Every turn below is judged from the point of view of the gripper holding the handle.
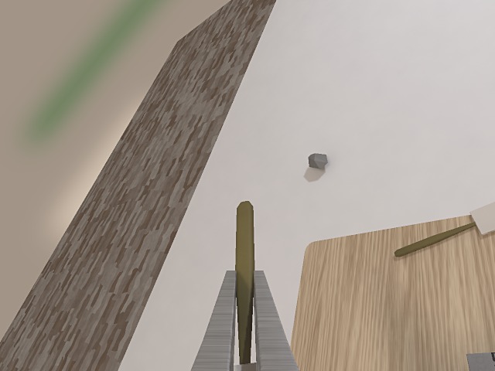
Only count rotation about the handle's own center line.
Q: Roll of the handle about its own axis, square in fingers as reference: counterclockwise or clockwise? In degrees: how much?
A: 18 deg counterclockwise
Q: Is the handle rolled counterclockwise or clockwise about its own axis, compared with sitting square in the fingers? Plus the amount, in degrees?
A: 18 deg counterclockwise
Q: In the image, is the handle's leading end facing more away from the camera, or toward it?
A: Away
